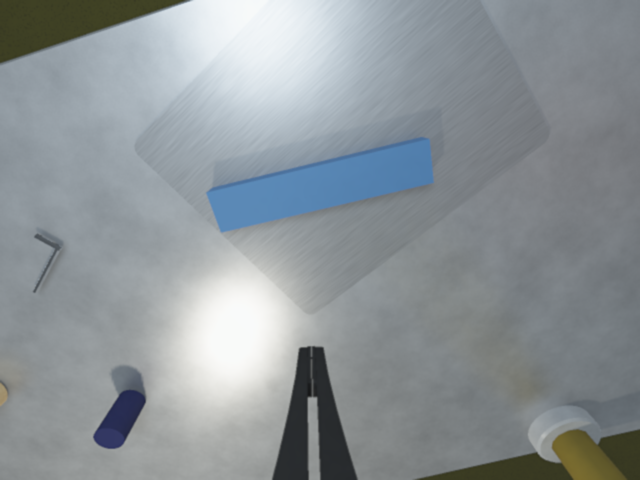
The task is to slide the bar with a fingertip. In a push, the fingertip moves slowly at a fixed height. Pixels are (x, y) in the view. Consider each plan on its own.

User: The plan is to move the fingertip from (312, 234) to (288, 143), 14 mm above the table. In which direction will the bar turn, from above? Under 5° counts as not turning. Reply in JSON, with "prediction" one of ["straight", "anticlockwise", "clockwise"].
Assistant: {"prediction": "clockwise"}

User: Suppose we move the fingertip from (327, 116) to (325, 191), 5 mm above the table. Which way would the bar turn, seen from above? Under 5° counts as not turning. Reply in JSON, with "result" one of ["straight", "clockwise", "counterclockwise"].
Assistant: {"result": "clockwise"}

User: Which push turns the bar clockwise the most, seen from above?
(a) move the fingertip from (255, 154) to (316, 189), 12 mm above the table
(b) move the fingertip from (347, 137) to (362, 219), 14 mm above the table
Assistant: (b)

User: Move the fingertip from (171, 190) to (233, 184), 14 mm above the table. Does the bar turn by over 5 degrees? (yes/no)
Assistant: no

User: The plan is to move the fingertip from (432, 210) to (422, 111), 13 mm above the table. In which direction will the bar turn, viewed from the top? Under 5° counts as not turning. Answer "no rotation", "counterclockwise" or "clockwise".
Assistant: counterclockwise

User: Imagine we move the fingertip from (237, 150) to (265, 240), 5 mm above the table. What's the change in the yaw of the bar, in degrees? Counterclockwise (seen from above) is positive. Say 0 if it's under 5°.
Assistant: 32

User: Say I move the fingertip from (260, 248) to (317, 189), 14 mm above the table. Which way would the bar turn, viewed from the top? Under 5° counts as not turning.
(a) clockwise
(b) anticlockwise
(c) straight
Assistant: a

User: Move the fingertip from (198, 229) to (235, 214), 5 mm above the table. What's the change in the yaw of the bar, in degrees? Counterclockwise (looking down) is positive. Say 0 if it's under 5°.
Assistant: 0

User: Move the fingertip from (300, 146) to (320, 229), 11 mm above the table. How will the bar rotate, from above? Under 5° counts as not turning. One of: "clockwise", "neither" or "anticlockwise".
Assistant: anticlockwise

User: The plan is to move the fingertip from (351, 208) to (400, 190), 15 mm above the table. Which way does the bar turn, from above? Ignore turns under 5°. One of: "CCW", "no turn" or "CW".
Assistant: no turn

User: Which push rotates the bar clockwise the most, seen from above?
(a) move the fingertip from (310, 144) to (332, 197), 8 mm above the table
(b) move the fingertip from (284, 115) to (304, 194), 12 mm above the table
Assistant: (a)
